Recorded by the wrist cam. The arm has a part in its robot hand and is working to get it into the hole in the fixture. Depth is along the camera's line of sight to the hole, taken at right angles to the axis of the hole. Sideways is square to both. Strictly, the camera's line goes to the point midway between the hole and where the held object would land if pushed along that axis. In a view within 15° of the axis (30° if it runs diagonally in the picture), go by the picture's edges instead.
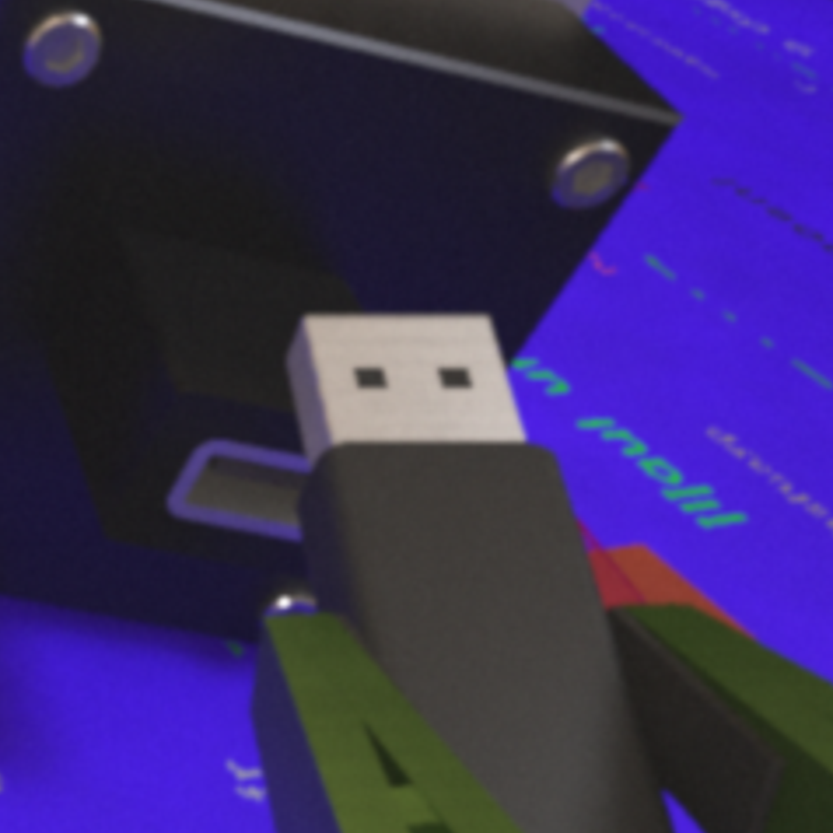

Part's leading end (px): (384, 337)
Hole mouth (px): (272, 493)
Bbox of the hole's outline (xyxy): [181, 452, 364, 533]
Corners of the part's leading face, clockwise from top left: (302, 314), (489, 314), (465, 359), (284, 359)
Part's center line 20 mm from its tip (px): (447, 578)
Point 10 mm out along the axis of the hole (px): (312, 579)
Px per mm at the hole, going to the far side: 10.0
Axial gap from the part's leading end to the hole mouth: 2.4 mm
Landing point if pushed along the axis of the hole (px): (373, 318)
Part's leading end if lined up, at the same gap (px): (281, 513)
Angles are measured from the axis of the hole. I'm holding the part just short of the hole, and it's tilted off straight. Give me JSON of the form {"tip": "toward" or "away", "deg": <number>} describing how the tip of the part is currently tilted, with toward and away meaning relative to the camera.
{"tip": "toward", "deg": 11}
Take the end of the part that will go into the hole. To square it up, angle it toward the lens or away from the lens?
Away from the lens
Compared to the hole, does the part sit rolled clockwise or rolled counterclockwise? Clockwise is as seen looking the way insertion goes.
Counterclockwise
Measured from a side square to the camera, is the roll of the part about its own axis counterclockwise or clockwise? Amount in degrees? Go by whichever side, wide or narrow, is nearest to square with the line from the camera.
26° clockwise
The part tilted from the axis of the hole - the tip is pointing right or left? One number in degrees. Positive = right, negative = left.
11
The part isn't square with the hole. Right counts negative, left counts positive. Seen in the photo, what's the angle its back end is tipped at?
11°
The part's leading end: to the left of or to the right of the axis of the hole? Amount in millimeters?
11.3 mm right
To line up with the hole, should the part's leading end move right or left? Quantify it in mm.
11.3 mm left
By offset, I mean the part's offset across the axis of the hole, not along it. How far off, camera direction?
10.6 mm too close to the camera.
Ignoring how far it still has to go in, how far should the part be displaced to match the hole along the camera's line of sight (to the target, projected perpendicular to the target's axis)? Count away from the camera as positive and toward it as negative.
+10.6 mm
